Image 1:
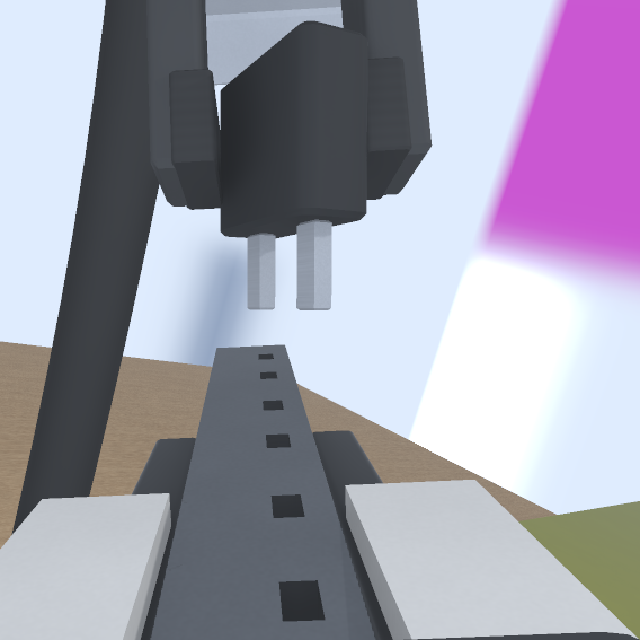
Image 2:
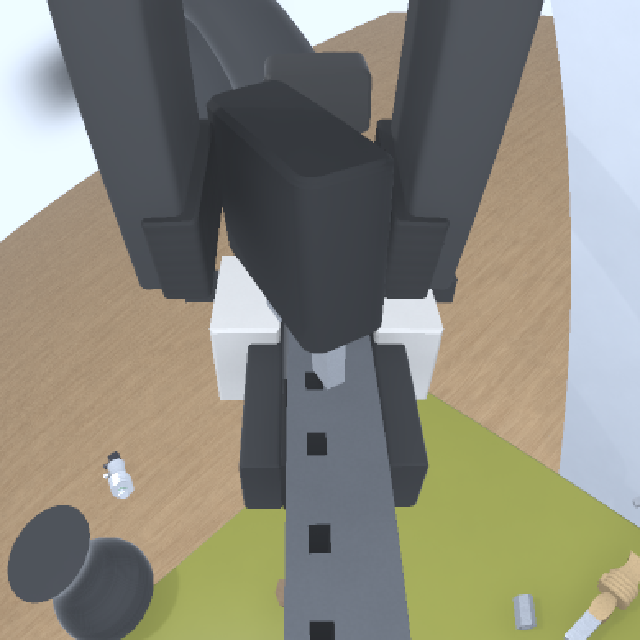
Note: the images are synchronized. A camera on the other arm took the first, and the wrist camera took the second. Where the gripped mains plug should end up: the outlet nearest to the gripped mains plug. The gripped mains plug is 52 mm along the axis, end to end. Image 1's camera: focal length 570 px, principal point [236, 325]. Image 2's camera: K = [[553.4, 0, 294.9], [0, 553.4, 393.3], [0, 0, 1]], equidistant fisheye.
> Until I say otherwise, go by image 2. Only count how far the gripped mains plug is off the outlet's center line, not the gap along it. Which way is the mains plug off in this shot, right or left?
It's off to the left.

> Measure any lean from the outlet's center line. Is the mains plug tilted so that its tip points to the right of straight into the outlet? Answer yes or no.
yes

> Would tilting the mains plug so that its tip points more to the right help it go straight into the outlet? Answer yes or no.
no

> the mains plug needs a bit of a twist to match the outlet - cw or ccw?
cw

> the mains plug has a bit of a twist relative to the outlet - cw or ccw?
ccw

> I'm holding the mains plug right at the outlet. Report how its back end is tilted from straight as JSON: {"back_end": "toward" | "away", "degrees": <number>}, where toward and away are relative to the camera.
{"back_end": "toward", "degrees": 9}

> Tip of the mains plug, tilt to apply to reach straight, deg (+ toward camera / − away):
9°

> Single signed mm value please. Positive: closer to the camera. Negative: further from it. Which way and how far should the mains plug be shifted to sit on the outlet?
-2.8

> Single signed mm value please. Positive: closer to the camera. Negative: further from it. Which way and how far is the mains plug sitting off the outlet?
2.8

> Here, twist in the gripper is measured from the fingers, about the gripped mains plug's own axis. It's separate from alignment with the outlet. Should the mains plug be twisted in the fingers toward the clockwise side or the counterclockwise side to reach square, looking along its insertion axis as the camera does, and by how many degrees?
the clockwise side, 27 degrees

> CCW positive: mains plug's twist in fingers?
+27°
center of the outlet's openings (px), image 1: [275, 421]
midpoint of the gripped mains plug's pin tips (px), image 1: [285, 310]
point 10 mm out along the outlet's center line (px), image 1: [273, 377]
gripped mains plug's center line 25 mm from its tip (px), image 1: [285, 192]
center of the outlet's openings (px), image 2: [315, 410]
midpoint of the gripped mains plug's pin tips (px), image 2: [303, 342]
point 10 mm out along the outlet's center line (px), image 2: [316, 380]
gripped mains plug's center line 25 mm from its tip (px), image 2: [297, 251]
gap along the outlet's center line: 23.9 mm
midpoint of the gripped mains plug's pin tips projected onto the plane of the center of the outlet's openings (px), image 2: [302, 417]
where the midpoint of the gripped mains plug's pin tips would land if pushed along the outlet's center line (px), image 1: [289, 416]

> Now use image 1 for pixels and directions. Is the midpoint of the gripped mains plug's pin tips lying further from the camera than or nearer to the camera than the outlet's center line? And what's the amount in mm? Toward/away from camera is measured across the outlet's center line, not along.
2.8 mm further

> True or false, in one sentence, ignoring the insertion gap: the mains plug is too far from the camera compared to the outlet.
True, it is too far from the camera.
